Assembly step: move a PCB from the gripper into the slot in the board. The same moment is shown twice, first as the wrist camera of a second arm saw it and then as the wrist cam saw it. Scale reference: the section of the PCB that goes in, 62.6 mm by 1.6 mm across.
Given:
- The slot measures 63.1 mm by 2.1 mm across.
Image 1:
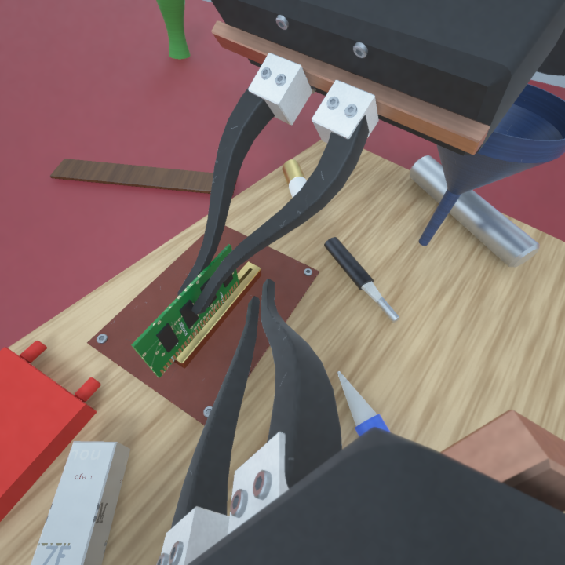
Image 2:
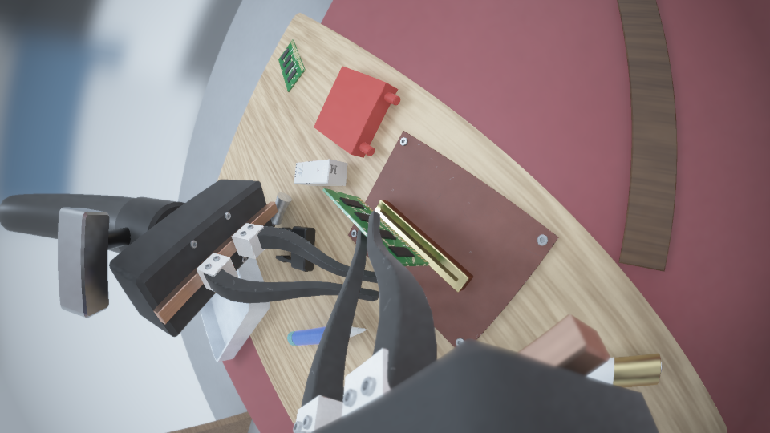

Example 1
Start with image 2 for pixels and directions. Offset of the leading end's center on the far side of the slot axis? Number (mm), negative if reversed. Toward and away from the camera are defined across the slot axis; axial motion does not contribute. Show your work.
Image 2: leading end at (390, 228), slot at (415, 242)
Image 1: leading end at (202, 325), slot at (218, 306)
Let g be the gap along the axis, d the offset away from image 2's camera, and s the offset downward in image 2
s ≈ -8.0 mm
In image 2 it looks 13.6 mm out along the axis: 0.55 g + 0.83 d + 0.04 s = 13.6
In image 1 it looks -8.2 mm out along the axis: 0.54 g - 0.83 d - 0.11 s = -8.2
Solving: g = 4.4 mm, d = 13.8 mm
So: 13.8

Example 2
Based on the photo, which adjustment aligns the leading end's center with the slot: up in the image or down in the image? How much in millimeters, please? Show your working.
Leading end at (390, 228), slot at (415, 242)
Gap along the axis ≈ 4.4 mm
Pushed straight in, it lands at (395, 228)
Its miss has a component of 14.3 px up in the image
Scale that way ≈ 1.79 px/mm
Offset = 14.3 / 1.79 = 8.0 mm
So: 8.0 mm down

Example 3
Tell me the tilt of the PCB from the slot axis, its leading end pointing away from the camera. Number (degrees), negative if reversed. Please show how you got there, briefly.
Leading end at (390, 228)
30 mm back along its center line: (354, 222)
If it were straight, that would be at (352, 227)
The difference has a component of 2.5 px towards the camera
At about 1.45 px/mm, that's 2.5 / 1.45 = 1.7 mm
Its back end leans asin(1.7 / 30) = 3° that way, so its leading end points away from the camera
So: 3

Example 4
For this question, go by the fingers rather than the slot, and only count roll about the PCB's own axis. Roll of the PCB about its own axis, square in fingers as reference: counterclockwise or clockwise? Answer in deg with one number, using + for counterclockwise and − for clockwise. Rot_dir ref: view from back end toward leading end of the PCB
10
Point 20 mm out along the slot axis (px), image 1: (215, 284)
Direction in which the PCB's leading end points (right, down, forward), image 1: [0.04, 0.62, 0.78]
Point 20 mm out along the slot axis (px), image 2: (393, 243)
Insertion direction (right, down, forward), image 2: [0.64, 0.04, 0.77]
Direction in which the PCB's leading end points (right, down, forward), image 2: [0.59, 0.13, 0.80]
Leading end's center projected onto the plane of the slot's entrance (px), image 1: (203, 329)
